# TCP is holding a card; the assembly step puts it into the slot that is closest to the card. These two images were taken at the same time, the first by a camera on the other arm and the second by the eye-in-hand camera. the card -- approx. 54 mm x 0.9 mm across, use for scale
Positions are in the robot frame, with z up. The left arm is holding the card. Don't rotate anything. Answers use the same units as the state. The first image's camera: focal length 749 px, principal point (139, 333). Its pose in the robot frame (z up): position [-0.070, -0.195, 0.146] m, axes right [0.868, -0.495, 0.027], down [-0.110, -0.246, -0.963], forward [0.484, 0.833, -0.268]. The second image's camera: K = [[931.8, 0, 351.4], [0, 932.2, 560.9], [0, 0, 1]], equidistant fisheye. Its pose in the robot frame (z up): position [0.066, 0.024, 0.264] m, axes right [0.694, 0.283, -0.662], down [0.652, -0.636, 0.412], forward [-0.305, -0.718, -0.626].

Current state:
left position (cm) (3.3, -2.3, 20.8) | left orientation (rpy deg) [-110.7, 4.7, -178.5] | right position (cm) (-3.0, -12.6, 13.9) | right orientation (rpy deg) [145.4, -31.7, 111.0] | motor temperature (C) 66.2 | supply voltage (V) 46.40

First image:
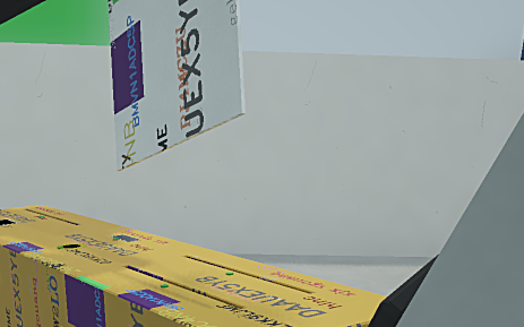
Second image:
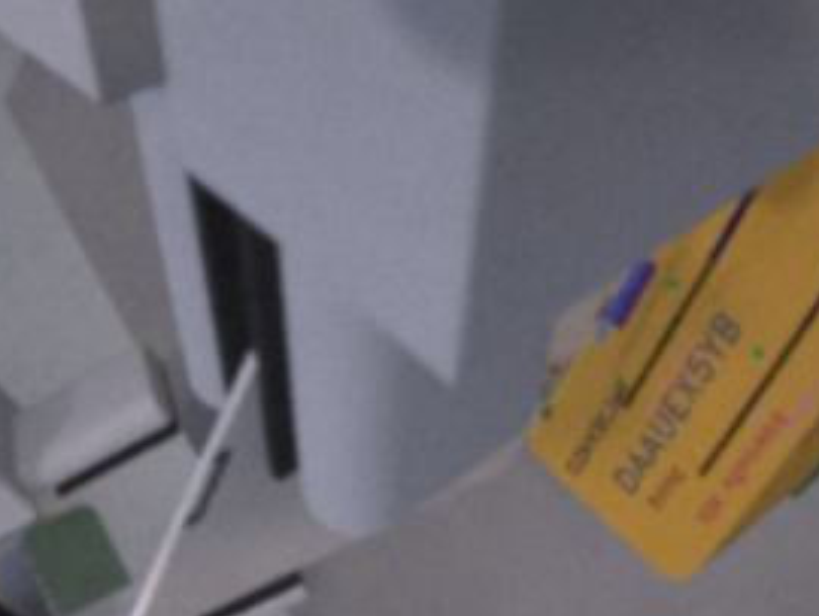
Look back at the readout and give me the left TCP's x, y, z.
(3.3, -2.3, 20.8)
